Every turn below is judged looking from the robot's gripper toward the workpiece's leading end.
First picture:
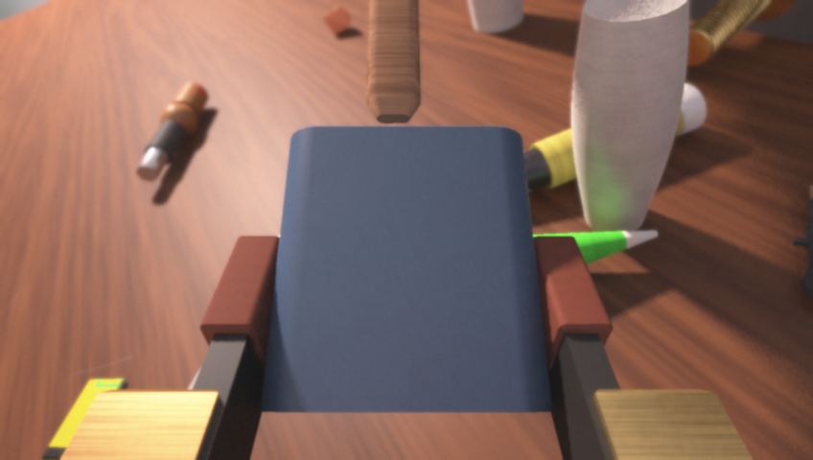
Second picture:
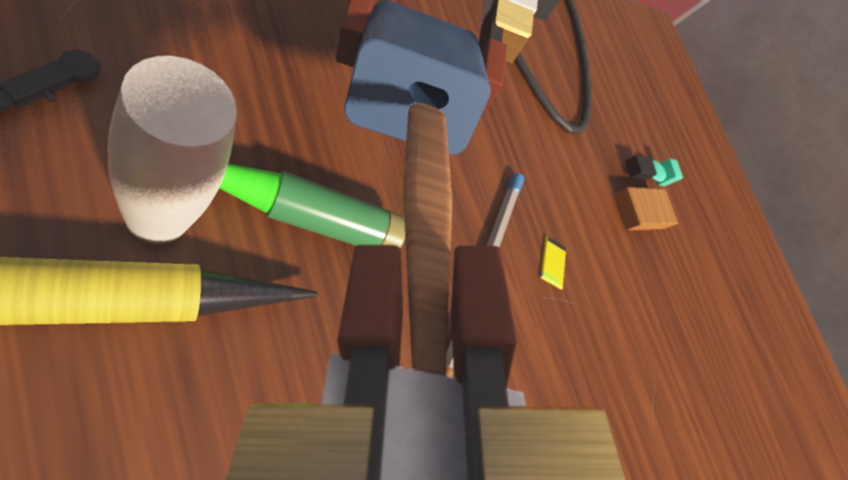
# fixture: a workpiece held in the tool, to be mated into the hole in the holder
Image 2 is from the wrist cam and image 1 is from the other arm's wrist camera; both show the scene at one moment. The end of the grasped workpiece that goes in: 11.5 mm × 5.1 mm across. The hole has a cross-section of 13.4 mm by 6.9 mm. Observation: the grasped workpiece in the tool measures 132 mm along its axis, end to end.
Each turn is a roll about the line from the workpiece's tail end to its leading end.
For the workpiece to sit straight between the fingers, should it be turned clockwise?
no
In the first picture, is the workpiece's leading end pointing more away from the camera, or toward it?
toward
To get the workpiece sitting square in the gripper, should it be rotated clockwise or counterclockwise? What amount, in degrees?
19° counterclockwise
